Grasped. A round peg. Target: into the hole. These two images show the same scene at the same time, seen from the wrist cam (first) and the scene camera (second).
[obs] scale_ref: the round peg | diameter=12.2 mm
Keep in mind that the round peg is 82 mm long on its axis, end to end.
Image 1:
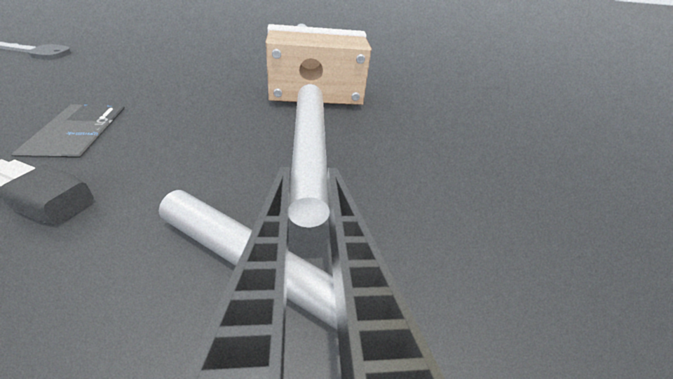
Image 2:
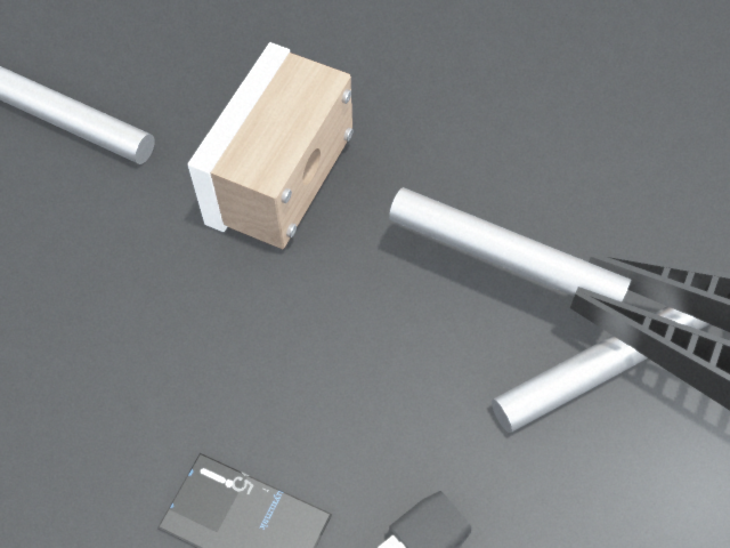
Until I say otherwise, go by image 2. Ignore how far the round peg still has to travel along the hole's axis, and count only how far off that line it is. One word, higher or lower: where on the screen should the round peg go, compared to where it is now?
higher
